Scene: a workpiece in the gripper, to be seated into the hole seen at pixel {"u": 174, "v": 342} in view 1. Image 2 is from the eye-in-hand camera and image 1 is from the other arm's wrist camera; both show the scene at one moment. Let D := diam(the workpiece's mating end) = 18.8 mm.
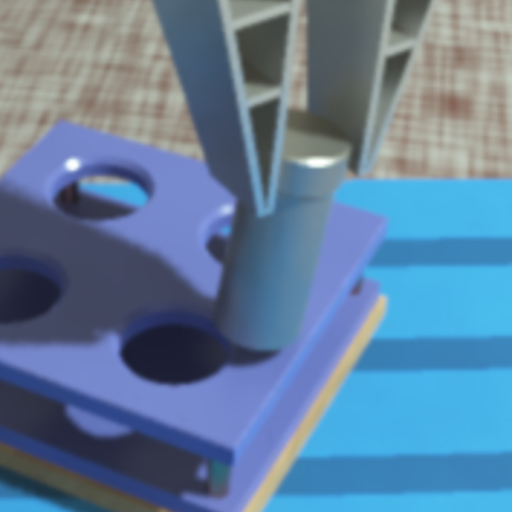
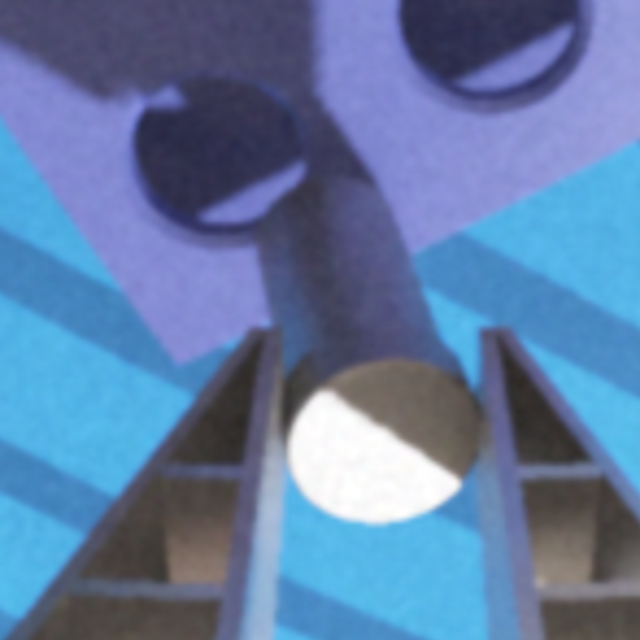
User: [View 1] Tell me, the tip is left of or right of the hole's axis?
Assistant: right
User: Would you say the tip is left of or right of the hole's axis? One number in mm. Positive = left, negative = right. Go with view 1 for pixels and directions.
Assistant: -16.8
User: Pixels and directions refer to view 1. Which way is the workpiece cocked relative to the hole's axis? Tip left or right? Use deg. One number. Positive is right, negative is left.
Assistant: -8
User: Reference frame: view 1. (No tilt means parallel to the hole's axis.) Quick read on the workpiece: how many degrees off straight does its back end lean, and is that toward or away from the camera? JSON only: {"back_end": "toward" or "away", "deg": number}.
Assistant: {"back_end": "away", "deg": 6}
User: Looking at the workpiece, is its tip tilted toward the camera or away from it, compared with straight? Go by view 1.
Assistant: toward
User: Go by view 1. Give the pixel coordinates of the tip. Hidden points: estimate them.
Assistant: (254, 330)
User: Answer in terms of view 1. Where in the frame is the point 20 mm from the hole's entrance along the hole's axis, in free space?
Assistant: (175, 267)
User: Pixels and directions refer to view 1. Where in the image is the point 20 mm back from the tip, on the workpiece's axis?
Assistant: (273, 250)
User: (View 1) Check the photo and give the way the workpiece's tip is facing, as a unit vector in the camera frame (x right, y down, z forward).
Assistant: [-0.07, 0.82, 0.57]
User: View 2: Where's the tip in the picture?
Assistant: (325, 233)
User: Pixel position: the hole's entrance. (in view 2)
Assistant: (215, 162)
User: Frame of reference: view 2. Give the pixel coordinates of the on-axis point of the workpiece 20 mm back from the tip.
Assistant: (348, 312)
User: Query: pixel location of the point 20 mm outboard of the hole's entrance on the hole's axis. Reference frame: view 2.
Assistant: (198, 235)
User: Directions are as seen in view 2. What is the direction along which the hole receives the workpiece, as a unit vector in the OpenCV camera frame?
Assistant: [0.00, -0.35, 0.94]
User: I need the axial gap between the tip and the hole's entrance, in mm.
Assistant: 3.0 mm
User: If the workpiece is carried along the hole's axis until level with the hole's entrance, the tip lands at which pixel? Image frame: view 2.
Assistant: (326, 222)
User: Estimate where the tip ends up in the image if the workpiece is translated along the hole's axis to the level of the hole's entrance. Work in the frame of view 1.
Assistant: (254, 341)
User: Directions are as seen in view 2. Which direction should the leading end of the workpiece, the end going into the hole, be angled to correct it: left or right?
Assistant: right
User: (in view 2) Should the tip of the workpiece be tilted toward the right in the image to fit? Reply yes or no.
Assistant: yes
